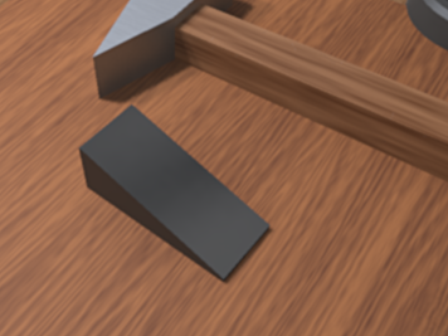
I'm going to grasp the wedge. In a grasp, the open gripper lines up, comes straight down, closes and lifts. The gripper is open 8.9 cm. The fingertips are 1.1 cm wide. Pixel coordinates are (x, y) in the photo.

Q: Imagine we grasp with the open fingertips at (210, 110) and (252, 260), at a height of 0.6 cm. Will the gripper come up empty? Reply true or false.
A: true
